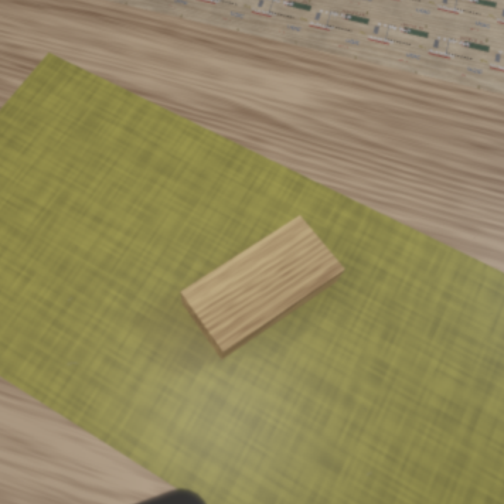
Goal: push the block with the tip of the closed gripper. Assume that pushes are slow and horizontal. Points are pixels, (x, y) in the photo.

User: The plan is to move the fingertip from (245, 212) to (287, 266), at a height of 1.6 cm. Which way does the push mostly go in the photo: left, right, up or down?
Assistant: down

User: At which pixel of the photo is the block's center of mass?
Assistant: (261, 286)

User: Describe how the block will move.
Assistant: It slides, and turns clockwise by about 35° (seen from above).
